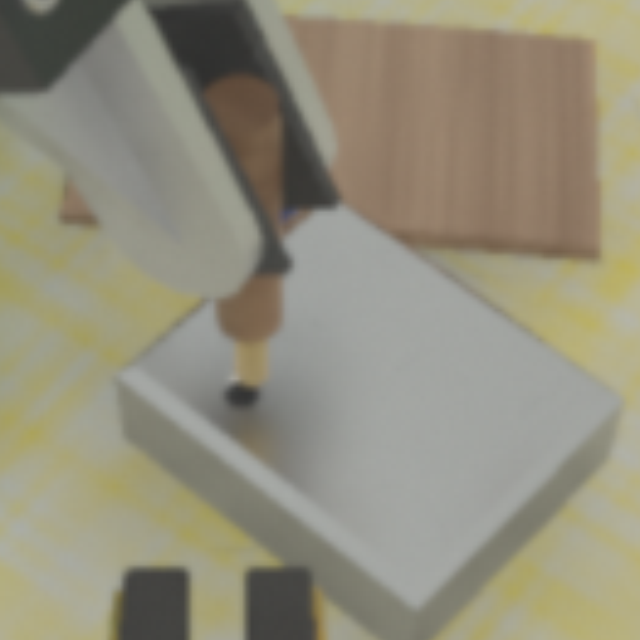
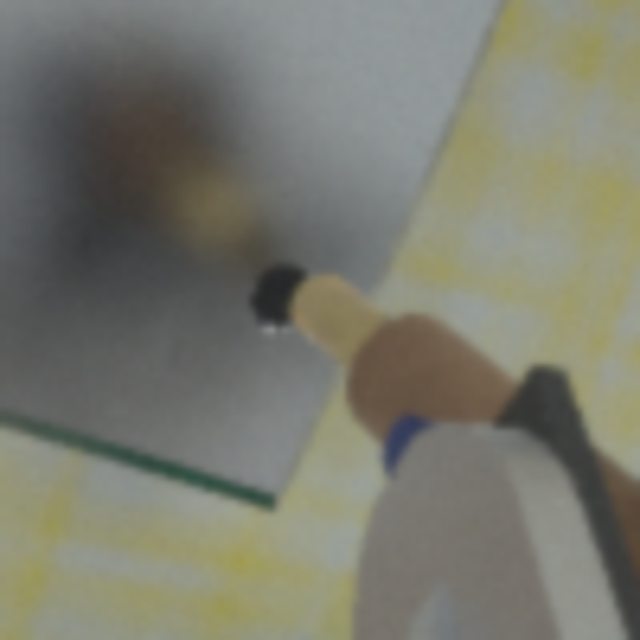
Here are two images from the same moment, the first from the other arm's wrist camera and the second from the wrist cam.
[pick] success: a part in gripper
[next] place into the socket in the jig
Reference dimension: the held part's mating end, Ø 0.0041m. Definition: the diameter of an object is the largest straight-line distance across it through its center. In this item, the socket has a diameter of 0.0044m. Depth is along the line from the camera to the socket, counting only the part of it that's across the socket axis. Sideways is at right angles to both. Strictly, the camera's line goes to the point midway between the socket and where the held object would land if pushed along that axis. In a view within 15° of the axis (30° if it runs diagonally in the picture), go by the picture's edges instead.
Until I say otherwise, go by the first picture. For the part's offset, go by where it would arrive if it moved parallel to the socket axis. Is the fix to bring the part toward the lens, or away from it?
Away from the lens, 0.8 mm.
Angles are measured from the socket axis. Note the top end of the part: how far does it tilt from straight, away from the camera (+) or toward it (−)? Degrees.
-2°
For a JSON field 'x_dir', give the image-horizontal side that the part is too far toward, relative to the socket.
right
